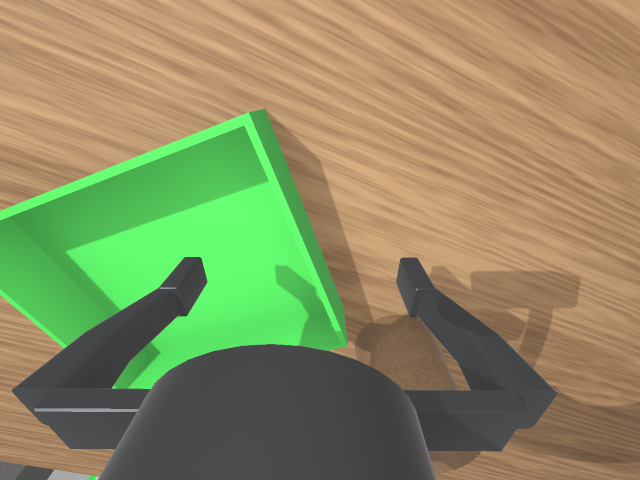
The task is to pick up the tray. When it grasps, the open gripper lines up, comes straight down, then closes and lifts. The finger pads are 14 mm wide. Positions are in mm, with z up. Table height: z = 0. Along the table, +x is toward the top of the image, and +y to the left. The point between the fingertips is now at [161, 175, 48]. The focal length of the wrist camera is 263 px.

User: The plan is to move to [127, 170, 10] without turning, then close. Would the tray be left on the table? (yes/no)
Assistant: no
